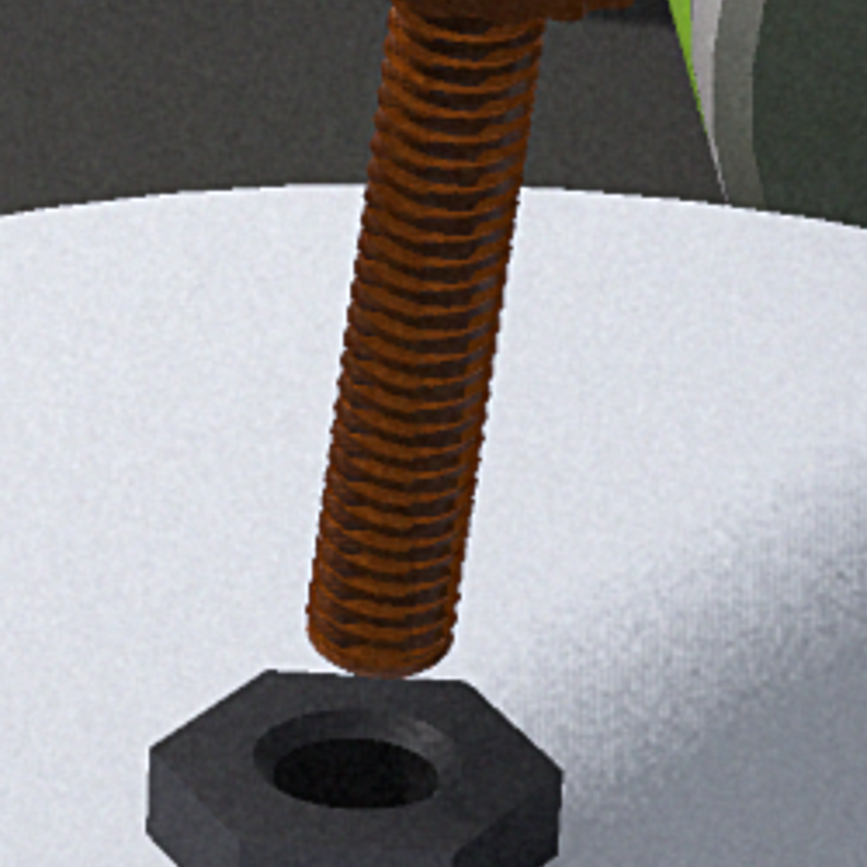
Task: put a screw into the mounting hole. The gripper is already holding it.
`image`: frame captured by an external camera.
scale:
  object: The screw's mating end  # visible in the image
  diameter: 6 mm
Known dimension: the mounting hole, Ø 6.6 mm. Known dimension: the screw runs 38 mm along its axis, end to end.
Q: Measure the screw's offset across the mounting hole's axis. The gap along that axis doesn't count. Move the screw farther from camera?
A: Yes
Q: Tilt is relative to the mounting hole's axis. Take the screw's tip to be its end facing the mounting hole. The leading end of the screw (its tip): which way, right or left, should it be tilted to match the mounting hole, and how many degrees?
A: Right, 4.0°
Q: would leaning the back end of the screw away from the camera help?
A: yes
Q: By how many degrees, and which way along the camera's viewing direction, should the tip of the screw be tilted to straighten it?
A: 9.4° toward the camera
